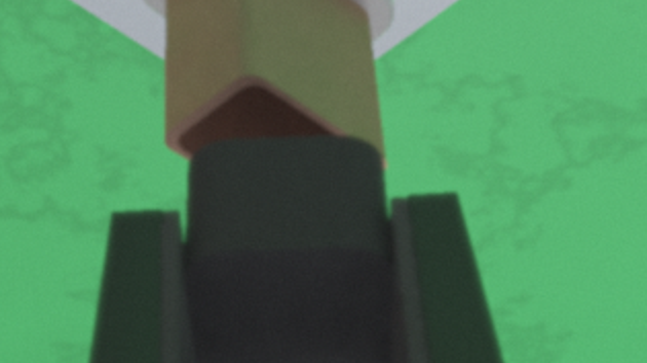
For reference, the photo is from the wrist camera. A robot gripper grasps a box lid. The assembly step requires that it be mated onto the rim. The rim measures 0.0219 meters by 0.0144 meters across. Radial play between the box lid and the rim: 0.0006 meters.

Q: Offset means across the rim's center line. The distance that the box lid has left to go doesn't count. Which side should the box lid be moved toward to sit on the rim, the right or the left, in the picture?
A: left
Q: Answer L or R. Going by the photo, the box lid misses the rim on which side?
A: R
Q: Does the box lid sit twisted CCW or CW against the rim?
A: It sits twisted 43° CW.
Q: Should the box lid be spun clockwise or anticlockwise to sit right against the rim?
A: anticlockwise
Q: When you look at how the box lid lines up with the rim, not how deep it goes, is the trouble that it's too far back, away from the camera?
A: No
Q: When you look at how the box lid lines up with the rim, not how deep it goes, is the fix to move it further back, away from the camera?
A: Yes
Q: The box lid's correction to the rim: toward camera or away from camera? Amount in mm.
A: Away from camera, 2.2 mm.
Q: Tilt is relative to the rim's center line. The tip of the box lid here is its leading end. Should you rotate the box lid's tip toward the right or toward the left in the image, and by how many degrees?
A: Toward the left, 2°
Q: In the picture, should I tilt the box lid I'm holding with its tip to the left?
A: Yes
